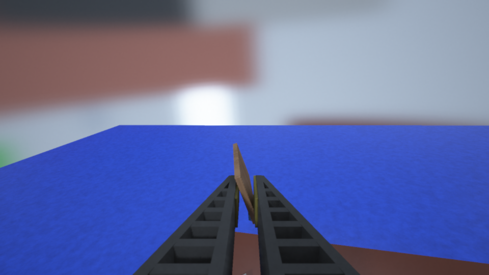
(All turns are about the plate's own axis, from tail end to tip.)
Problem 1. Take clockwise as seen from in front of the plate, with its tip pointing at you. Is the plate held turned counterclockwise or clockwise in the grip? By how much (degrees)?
clockwise, 20 degrees
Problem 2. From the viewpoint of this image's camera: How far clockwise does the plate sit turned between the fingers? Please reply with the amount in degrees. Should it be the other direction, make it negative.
-20
